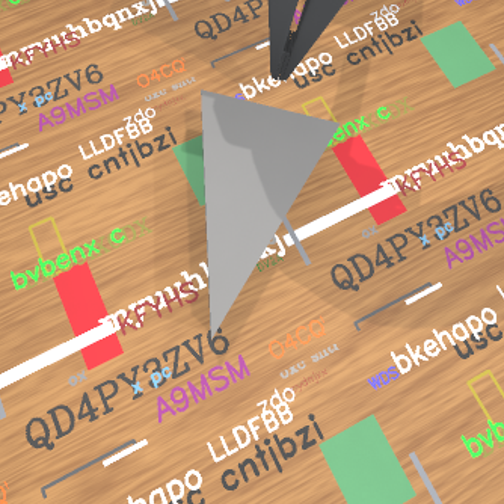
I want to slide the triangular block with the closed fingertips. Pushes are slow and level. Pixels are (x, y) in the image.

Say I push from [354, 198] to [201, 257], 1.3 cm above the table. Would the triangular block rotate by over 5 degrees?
Yes
